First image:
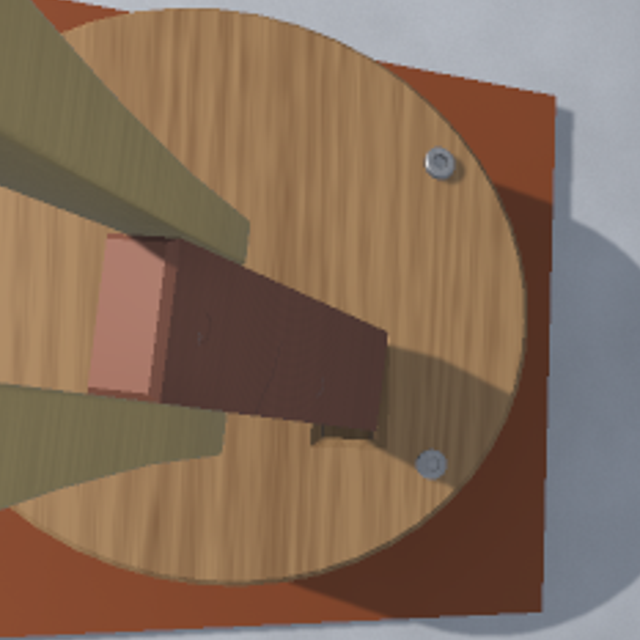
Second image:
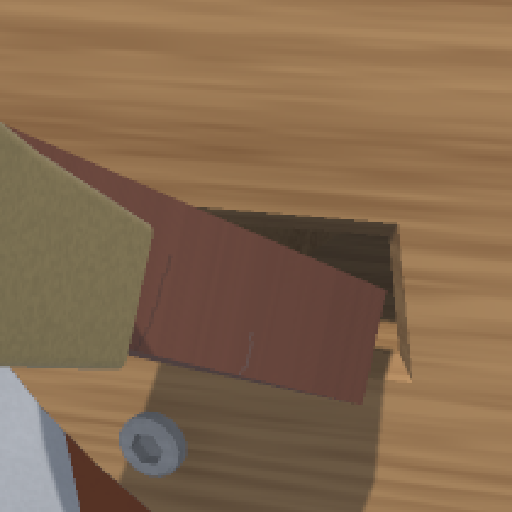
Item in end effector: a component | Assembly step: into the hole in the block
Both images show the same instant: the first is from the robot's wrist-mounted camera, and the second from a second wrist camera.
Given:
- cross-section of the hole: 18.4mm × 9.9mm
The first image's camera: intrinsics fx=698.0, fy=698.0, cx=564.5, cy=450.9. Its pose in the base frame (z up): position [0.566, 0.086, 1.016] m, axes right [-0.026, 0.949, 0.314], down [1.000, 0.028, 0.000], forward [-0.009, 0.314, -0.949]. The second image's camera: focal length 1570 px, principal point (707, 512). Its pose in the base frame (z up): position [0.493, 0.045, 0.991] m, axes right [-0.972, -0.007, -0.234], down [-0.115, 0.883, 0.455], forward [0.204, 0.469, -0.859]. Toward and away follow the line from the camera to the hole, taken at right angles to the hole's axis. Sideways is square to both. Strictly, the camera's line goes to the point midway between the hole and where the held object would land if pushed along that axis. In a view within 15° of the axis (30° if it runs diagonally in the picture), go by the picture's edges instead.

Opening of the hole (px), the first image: (351, 388)
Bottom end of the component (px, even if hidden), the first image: (360, 379)
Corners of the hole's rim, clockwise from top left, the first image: (323, 336), (380, 340), (377, 439), (320, 437)
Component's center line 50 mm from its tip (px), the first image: (142, 319)
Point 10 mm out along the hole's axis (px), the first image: (352, 383)
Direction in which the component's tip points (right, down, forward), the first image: [0.19, 0.03, 0.98]
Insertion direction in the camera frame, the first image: [-0.31, 0.00, 0.95]
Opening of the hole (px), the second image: (279, 293)
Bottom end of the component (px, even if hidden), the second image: (276, 328)
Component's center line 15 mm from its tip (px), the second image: (178, 297)
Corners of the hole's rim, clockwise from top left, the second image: (167, 224), (379, 243), (391, 361), (185, 340)
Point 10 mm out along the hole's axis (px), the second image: (217, 337)
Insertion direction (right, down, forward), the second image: [0.23, -0.45, 0.86]
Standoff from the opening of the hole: 3.6 mm
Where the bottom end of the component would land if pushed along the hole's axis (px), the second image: (297, 312)
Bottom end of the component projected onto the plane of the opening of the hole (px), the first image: (360, 381)

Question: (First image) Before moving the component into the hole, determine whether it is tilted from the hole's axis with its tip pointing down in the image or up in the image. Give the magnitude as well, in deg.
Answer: Down, 2°

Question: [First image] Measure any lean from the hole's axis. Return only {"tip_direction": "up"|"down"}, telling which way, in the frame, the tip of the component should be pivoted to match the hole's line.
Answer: {"tip_direction": "up"}

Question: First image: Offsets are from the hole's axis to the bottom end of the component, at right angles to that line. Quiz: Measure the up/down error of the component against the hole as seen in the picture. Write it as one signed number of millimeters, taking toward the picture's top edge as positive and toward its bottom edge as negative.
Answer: +1.3 mm

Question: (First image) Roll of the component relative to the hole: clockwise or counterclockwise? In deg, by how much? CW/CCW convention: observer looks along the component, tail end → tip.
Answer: Clockwise, 6°

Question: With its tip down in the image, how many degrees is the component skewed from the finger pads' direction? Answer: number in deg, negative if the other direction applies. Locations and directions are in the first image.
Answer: 0
